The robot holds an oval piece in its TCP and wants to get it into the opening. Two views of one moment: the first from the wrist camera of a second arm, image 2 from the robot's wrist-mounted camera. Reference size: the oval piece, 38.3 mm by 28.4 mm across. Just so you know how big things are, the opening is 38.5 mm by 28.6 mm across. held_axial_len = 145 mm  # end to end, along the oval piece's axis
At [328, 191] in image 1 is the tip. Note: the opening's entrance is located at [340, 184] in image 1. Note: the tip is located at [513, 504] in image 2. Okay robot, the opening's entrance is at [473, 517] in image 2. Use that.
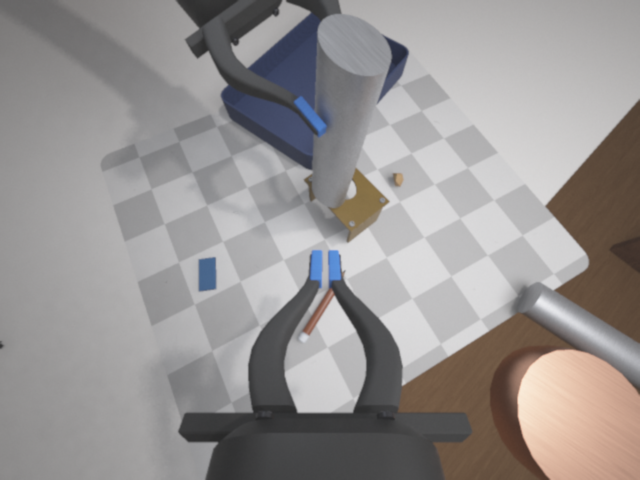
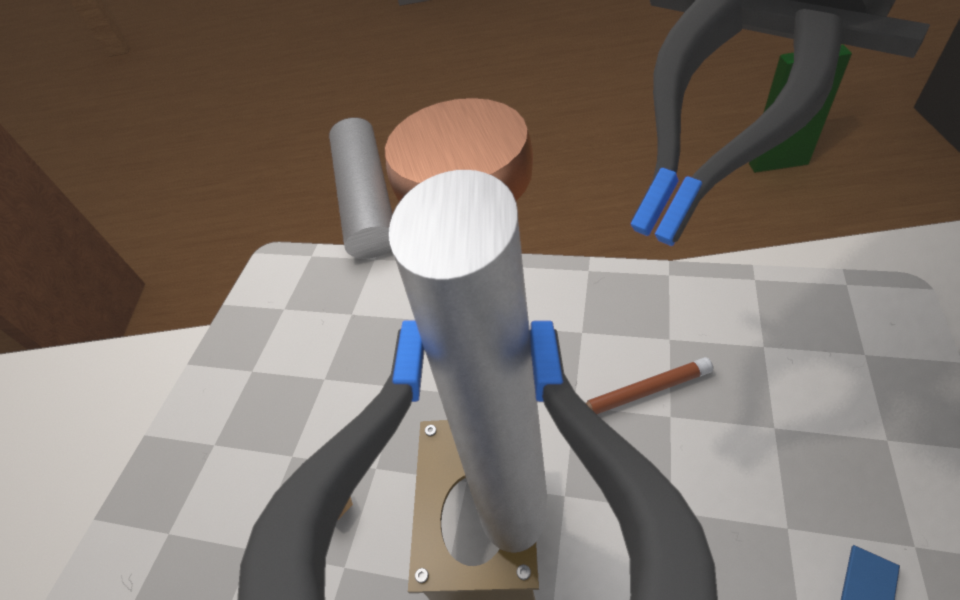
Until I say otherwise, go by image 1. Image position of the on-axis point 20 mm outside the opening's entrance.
[341, 172]
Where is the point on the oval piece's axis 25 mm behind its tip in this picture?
[330, 178]
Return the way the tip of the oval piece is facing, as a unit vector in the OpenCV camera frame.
[-0.07, 0.25, 0.97]
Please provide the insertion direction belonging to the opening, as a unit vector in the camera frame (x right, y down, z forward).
[-0.01, 0.31, 0.95]
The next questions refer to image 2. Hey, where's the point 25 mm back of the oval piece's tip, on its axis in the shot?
[506, 475]
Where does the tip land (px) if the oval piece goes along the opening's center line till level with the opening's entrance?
[514, 510]
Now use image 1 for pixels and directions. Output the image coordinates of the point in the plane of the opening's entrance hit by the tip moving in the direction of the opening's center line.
[328, 195]
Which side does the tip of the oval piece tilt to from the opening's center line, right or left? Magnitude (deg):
3° left
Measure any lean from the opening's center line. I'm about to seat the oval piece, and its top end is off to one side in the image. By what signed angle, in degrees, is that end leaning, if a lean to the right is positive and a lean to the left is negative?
3°
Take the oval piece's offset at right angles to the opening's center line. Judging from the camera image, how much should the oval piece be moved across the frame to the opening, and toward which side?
10.9 mm toward the right
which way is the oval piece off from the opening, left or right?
left
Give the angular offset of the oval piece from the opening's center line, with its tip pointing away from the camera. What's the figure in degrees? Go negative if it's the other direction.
3
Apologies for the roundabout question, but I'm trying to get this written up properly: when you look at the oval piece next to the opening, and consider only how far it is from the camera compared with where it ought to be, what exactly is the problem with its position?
It's too close to the camera
